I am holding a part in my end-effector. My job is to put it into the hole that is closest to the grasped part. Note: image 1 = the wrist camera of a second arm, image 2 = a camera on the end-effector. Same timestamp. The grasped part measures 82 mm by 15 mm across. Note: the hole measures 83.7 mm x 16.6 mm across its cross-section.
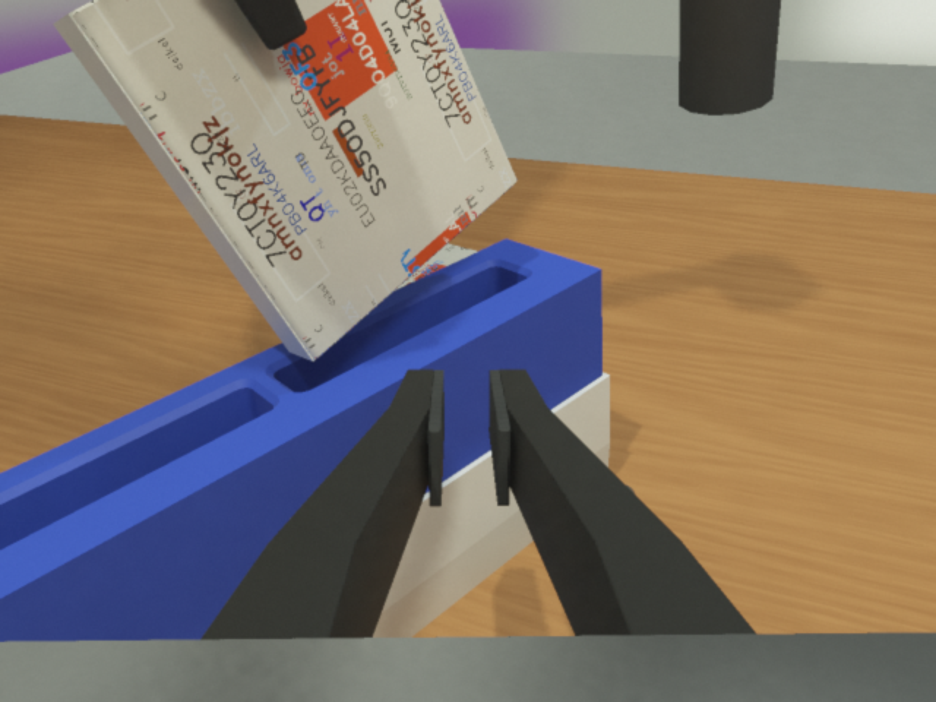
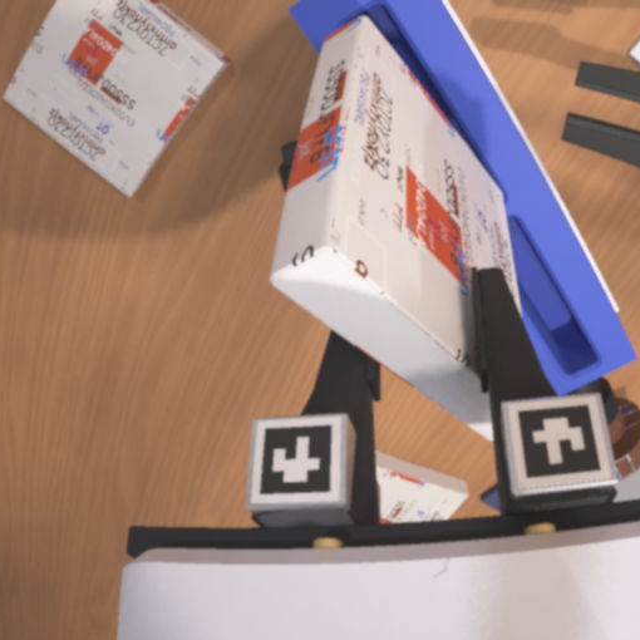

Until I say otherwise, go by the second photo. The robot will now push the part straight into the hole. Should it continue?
No. Swing the part's back end 19 degrees towards the camera, pivoting on its leading end. Move the part 1.3 mm right and 2.7 mm away from the camera. Then push it straight in.

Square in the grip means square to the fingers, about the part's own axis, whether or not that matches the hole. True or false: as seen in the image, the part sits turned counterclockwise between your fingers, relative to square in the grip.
True
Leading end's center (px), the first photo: (410, 261)
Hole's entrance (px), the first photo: (409, 317)
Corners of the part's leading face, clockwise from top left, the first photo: (289, 350), (487, 180), (518, 180), (314, 361)
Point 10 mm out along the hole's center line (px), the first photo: (404, 286)
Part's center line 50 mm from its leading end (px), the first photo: (317, 94)
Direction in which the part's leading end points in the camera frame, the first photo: [0.41, 0.74, 0.53]
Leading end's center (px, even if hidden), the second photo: (422, 123)
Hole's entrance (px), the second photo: (426, 117)
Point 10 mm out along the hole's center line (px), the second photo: (426, 125)
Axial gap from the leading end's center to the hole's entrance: 16.6 mm
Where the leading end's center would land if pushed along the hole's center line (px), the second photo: (422, 110)
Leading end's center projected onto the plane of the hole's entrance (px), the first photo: (418, 313)

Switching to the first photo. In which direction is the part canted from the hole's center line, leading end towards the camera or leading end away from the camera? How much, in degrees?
Away, 2 degrees
